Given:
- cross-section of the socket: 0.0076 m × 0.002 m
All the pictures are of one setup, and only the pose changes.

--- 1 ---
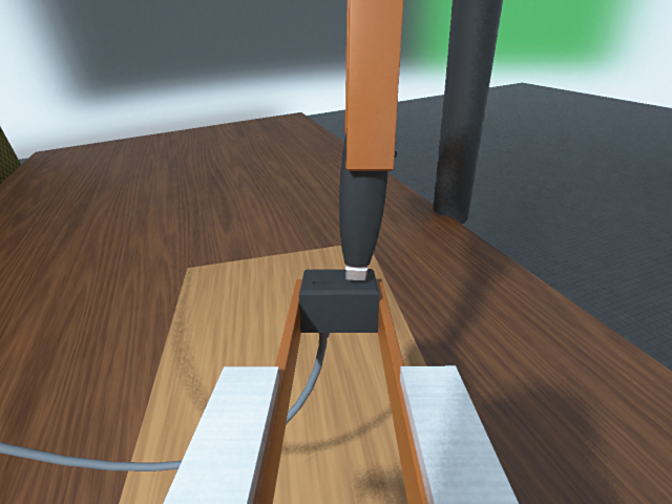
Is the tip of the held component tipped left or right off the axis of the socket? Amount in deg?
left, 3°
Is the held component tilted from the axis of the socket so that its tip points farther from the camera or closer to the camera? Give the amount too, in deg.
farther, 5°
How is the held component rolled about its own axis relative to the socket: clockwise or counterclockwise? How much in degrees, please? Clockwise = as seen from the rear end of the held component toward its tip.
counterclockwise, 1°
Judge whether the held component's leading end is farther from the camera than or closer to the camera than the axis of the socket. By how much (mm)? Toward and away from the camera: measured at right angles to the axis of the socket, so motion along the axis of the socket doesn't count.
closer, 1.9 mm
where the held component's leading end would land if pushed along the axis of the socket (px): [355, 284]
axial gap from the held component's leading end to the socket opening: 2.3 mm

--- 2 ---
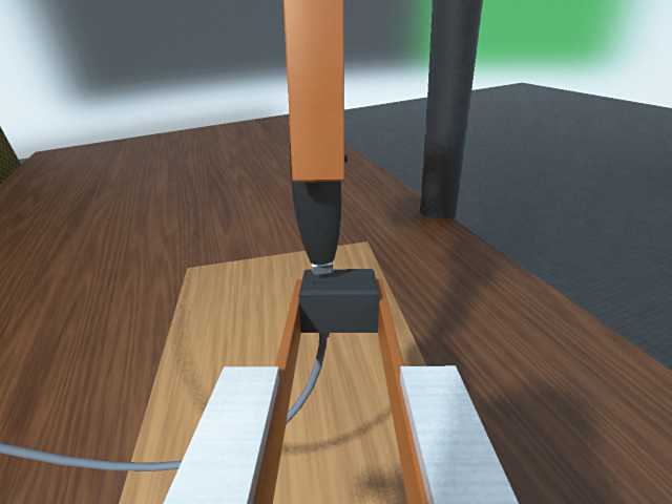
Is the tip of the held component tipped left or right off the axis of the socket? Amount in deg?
right, 2°
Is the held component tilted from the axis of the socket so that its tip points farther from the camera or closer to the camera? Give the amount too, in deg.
farther, 20°
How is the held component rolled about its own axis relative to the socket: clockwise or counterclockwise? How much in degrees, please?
counterclockwise, 8°
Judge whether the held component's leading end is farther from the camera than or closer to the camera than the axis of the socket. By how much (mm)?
farther, 1.7 mm
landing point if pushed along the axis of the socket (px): [323, 280]
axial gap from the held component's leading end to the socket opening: 3.3 mm

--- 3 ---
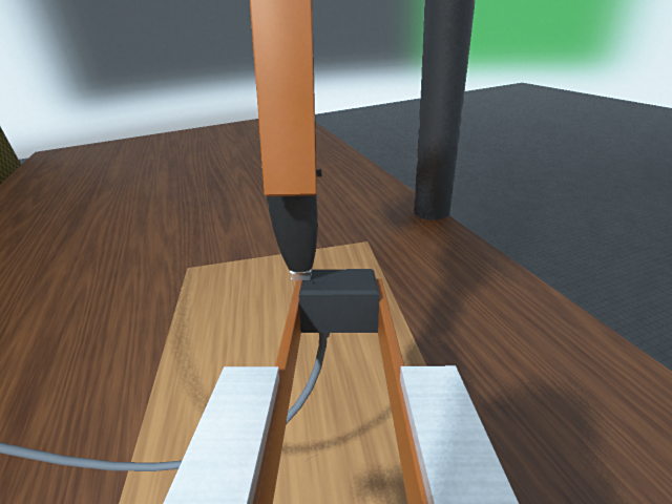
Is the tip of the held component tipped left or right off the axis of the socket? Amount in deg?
right, 2°
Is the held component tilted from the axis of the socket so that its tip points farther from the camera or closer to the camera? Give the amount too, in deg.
farther, 23°
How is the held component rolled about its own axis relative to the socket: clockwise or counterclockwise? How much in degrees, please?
counterclockwise, 3°
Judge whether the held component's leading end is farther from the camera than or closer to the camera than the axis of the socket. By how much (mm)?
farther, 2.9 mm
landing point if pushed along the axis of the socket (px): [301, 280]
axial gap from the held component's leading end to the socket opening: 0.6 mm
